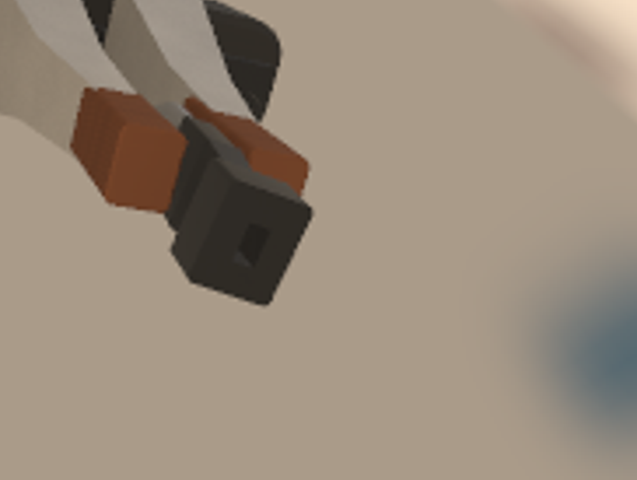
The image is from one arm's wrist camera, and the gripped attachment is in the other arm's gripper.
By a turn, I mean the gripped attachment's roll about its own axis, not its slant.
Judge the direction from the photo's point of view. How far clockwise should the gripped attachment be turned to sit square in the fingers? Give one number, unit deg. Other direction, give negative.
-9
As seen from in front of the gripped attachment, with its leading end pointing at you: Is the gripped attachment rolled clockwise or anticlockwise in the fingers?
Clockwise
